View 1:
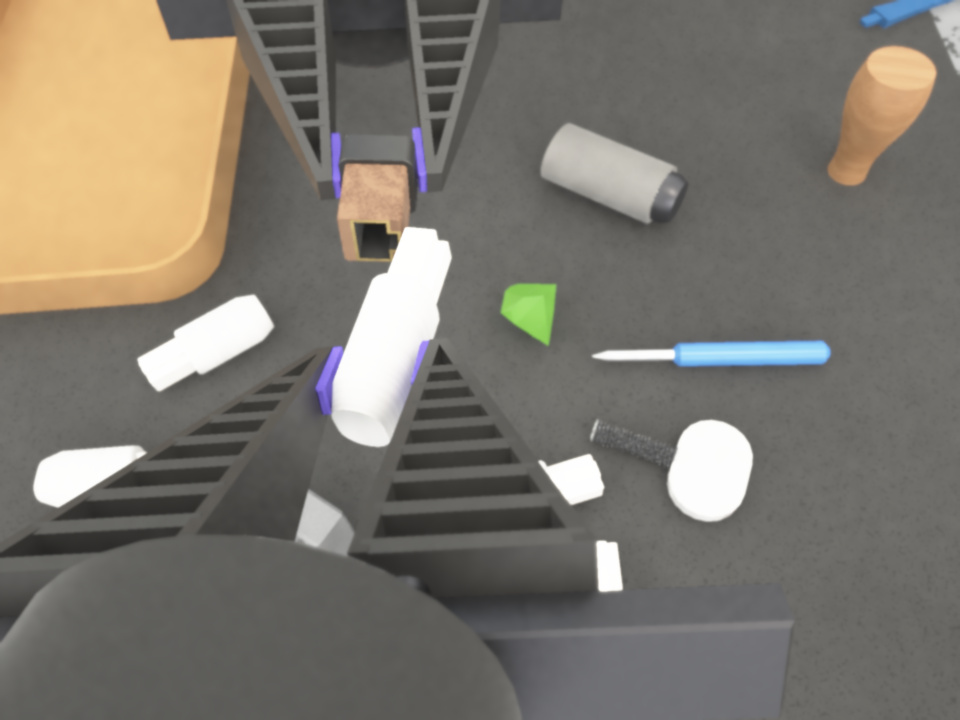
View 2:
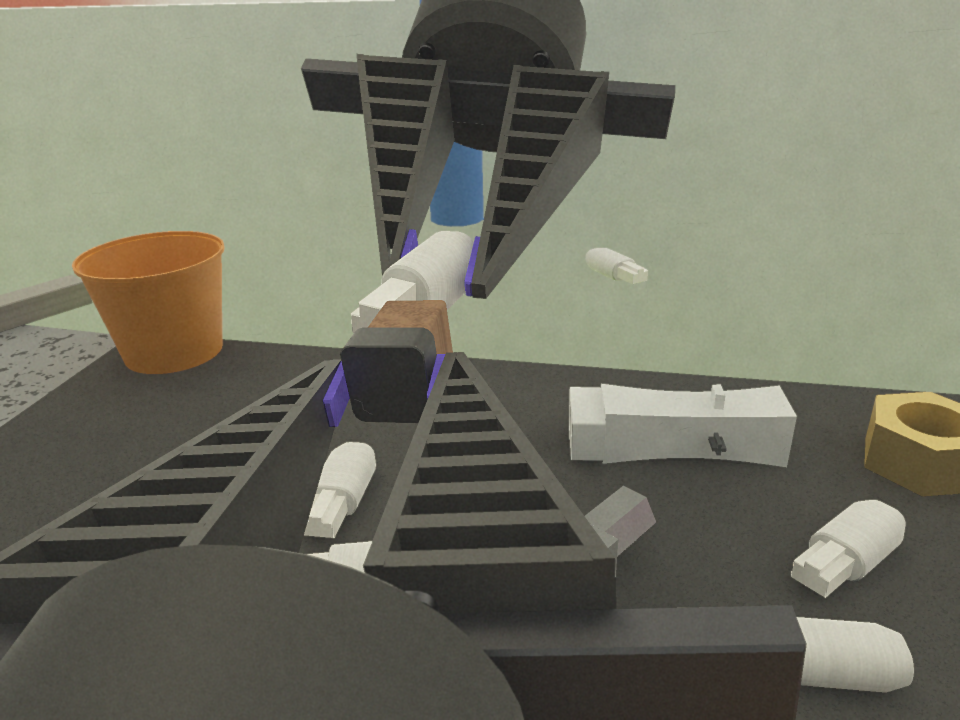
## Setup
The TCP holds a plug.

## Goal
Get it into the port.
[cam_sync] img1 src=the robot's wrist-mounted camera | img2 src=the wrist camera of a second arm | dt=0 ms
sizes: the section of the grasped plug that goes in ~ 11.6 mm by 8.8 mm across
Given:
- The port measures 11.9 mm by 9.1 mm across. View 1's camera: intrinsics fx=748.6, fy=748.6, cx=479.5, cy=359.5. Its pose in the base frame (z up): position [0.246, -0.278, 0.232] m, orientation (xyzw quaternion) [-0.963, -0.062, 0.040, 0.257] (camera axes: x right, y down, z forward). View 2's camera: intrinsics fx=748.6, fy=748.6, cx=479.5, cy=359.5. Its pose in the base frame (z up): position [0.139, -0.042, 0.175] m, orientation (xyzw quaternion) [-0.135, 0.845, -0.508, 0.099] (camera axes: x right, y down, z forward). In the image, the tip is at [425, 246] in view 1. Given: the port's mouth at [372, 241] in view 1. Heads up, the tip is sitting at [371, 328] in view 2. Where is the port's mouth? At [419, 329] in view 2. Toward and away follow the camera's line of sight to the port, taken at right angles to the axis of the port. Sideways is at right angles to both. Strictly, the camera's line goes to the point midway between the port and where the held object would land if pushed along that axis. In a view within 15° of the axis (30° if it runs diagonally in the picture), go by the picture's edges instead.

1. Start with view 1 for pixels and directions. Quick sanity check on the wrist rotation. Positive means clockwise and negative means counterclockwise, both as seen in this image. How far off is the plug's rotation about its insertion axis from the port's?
-9°

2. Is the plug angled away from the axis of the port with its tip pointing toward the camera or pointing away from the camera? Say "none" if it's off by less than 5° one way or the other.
none

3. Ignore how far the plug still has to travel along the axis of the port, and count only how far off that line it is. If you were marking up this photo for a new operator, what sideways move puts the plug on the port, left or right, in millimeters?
Left, 12 mm

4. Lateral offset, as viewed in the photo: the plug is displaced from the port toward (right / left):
Right
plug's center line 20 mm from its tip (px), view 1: [399, 319]
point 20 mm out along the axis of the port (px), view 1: [364, 315]
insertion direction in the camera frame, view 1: [0.01, -0.85, 0.53]
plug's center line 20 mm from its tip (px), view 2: [414, 293]
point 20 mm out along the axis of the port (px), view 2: [441, 291]
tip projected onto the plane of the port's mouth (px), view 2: [370, 330]
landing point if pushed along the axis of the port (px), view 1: [425, 243]
